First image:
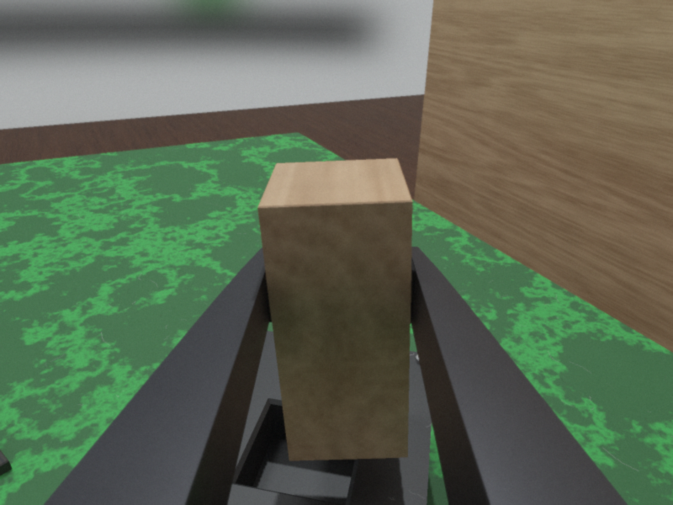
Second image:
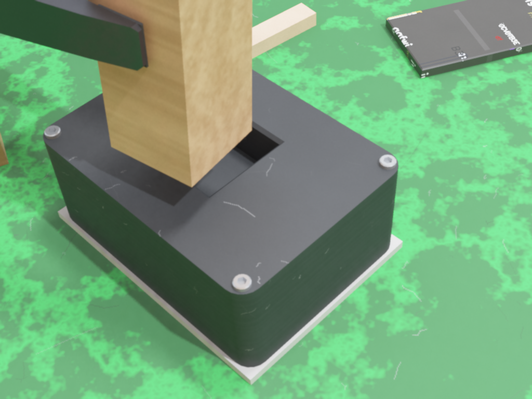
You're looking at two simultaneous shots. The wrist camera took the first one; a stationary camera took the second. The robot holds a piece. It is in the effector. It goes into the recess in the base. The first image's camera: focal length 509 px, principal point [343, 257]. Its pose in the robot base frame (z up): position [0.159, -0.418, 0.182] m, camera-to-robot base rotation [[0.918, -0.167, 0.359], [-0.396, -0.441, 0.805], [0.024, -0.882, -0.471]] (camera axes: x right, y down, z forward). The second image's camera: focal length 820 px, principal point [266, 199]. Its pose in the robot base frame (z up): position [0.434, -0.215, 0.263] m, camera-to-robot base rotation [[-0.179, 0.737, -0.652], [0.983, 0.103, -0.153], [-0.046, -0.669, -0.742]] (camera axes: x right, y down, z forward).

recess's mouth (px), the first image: [303, 446]
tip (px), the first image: [348, 416]
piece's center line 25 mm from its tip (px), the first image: [345, 360]
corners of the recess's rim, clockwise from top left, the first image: [270, 401], [363, 416], [345, 501], [234, 480]
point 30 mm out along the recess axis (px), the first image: [302, 384]
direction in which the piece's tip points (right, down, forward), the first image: [0.04, 0.89, 0.45]
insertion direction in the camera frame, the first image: [-0.02, 0.88, 0.47]
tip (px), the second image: [182, 139]
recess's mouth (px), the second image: [212, 144]
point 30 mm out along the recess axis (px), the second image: [204, 87]
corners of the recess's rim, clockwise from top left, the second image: [145, 146], [214, 99], [279, 141], [209, 194]
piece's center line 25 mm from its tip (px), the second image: [178, 87]
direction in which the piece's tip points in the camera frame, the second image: [-0.01, 0.70, 0.72]
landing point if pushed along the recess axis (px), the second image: [187, 167]
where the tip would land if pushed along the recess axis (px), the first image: [346, 448]
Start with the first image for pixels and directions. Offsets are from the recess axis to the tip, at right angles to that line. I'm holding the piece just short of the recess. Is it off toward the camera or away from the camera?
It's off toward the camera.
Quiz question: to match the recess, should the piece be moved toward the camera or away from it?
Away from it
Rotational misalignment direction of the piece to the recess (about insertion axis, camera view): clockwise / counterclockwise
counterclockwise
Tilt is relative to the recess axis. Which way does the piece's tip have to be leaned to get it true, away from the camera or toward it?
Away
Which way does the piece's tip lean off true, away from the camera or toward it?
Toward
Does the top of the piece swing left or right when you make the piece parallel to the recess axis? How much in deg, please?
right, 4 degrees
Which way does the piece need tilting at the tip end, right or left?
Left
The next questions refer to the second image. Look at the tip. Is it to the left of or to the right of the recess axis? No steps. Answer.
left
